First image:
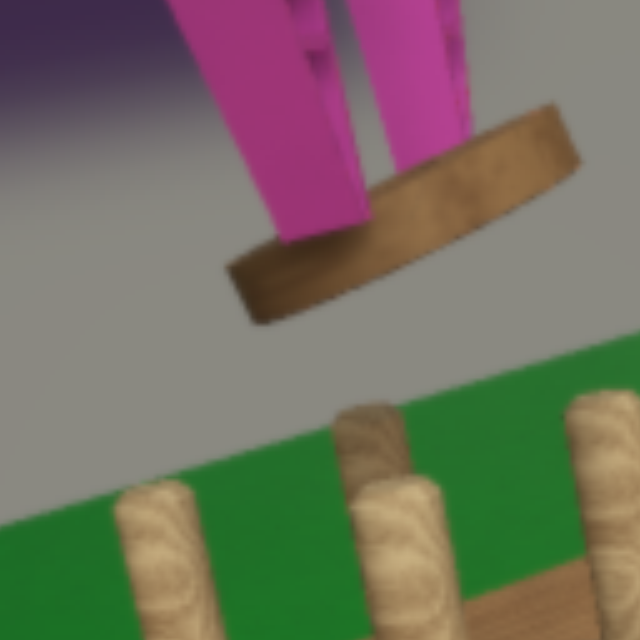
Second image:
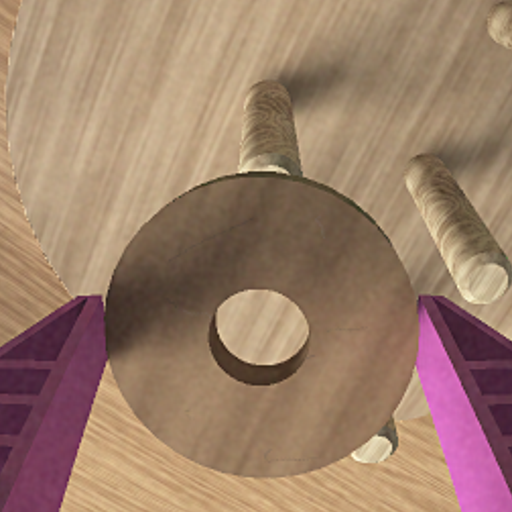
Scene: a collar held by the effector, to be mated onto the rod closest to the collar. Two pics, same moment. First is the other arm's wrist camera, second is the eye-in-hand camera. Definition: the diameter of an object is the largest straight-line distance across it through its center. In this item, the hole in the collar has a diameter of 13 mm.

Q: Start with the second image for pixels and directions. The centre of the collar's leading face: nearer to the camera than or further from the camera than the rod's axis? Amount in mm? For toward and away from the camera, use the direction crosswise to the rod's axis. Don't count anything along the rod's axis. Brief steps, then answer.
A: The second image: leading end at (263, 321), rod at (271, 187)
The first image: leading end at (416, 245), rod at (392, 484)
Let g be the gap along the axis, d the offset away from the second image's camera, and s the offset to the right in the second image
s ≈ -1.6 mm
In the second image it looks 18.0 mm out along the axis: 0.36 g + 0.93 d + 0.02 s = 18.0
In the first image it looks 25.8 mm out along the axis: 0.98 g - 0.06 d + 0.19 s = 25.8
Solving: g = 27.2 mm, d = 8.9 mm
Answer: further, 8.9 mm
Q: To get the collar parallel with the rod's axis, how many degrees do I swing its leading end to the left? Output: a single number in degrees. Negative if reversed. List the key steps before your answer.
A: Leading end at (263, 321)
10 mm back along its center line: (257, 345)
If it were straight, that would be at (263, 363)
The difference has a component of 5.4 px to the left
At about 8.08 px/mm, that's 5.4 / 8.08 = 0.7 mm
Its back end leans asin(0.7 / 10) = 4° that way, so its leading end points to the right
Answer: 4
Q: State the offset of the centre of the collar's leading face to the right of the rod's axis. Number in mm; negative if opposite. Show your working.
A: Leading end at (263, 321), rod at (271, 187)
Gap along the axis ≈ 27.1 mm
Pushed straight on, it lands at (262, 236)
Its miss has a component of 9.5 px to the left
Scale that way ≈ 5.96 px/mm
Offset = 9.5 / 5.96 = 1.6 mm
Answer: -1.6
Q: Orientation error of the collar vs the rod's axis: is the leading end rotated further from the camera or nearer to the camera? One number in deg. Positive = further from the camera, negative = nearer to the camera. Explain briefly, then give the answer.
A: If it were straight, the collar would be seen about 32° from end-on
It's seen about 18° from end-on
Its back end leans 32 - 18 = 14° nearer to the camera, so its leading end points further from the camera
Answer: 14
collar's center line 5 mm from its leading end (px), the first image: (397, 204)
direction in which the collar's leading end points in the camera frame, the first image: [0.44, 0.87, 0.23]
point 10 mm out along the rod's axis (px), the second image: (271, 211)
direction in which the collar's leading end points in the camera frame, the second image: [0.07, -0.27, 0.96]
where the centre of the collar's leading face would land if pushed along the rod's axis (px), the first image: (460, 478)
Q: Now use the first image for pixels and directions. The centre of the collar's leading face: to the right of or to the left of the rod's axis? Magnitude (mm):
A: right, 7.9 mm
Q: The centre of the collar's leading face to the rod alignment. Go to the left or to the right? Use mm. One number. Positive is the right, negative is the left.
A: -7.9
